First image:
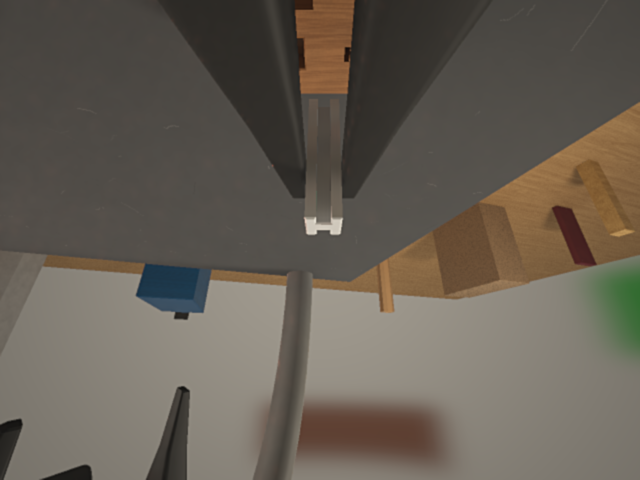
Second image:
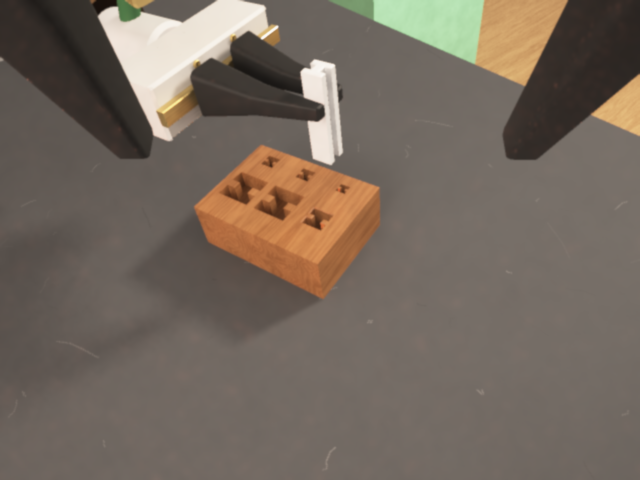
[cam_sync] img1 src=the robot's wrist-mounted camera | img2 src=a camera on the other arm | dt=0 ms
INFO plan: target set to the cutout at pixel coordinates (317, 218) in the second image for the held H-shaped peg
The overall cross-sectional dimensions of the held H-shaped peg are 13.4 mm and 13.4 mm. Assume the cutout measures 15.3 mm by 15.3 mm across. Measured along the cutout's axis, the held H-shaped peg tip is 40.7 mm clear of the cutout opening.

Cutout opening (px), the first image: [290, 54]
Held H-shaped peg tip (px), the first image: [324, 111]
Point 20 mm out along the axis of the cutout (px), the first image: [287, 79]
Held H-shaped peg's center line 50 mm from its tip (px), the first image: [323, 201]
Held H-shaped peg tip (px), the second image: [327, 156]
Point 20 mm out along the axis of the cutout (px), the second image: [314, 197]
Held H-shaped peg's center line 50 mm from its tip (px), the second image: [319, 86]
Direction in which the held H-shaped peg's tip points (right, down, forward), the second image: [0.10, 0.66, 0.75]
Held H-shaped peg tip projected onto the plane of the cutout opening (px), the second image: [333, 202]
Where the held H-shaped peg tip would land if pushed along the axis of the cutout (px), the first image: [324, 57]
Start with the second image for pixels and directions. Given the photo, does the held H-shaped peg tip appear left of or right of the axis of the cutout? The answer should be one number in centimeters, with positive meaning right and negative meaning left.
1.23
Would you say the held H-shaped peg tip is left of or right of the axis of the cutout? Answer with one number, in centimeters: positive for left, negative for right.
-1.23
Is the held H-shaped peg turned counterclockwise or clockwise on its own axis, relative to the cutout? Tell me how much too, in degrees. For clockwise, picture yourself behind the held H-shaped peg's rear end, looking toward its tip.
0°
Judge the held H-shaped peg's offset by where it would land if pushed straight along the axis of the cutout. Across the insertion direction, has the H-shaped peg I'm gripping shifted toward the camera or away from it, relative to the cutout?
It has shifted away from the camera.
